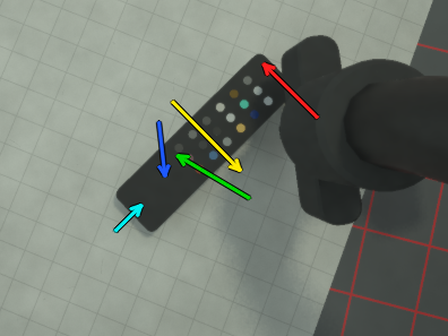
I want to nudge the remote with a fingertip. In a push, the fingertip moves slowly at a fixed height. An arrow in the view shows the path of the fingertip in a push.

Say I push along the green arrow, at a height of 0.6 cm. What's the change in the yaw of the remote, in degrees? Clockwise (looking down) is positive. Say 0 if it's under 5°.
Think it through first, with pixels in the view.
The push goes from (248, 197) to (178, 156).
In the view, it goes mostly left.
The center of mass is at (205, 141).
The push's line passes below the center of mass.
Pushing left, below the center of mass, turns it clockwise.
Answer: 26
